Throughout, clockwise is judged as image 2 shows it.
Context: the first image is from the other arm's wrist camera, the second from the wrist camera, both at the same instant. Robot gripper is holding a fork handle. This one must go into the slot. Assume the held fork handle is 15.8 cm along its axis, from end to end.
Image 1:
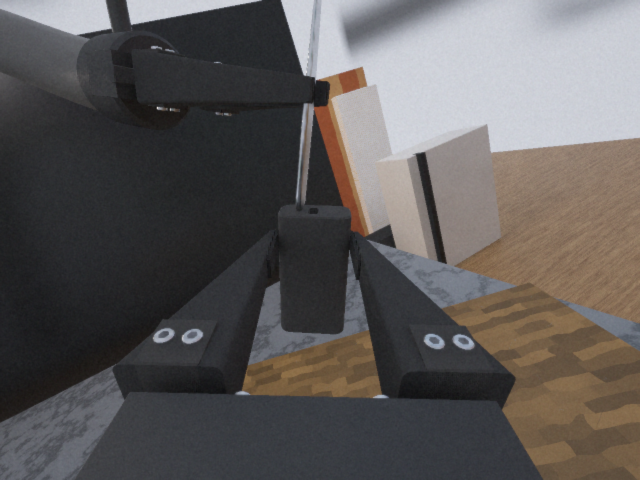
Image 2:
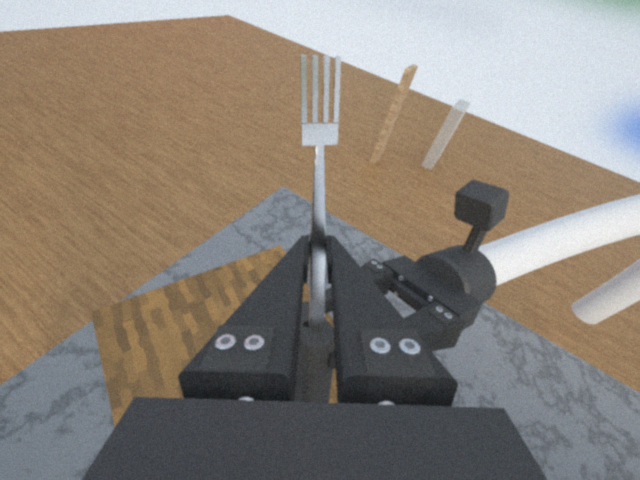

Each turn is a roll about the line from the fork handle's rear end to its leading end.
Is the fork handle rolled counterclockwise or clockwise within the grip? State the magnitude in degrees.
16.7° counterclockwise
